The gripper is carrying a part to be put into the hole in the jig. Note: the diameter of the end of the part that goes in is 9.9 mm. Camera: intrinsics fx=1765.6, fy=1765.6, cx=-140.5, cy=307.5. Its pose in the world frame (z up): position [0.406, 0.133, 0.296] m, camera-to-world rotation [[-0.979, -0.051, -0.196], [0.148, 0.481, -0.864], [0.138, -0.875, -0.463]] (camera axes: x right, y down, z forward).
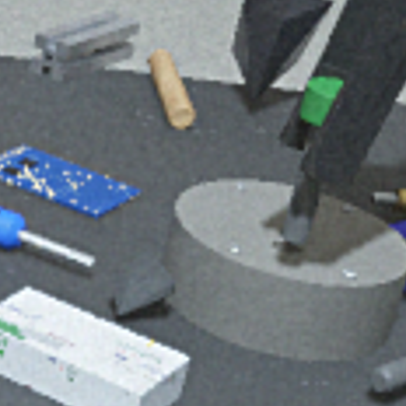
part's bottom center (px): (293, 241)
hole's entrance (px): (287, 246)
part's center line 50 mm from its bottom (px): (329, 112)
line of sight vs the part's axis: 67°
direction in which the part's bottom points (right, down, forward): [-0.14, 0.88, 0.46]
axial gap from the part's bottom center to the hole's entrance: 11.6 mm
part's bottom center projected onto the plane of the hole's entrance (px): (285, 269)
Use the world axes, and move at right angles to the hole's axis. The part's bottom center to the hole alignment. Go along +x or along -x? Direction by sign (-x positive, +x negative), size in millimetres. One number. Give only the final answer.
8.2
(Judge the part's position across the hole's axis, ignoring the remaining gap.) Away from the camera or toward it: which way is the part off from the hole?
toward
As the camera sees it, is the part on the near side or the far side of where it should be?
the near side
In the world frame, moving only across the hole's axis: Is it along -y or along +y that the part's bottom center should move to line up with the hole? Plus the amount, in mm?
Unclear from this view: somewhere between 25.0 mm -y and 15.0 mm -y. A closer look or another angle would help.
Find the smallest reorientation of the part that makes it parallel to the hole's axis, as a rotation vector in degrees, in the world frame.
[0, 0, 0]
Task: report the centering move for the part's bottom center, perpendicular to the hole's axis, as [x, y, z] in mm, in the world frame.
[-8.2, -19.6, 0.0]
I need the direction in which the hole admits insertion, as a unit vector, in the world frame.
[0.00, 0.00, -1.00]
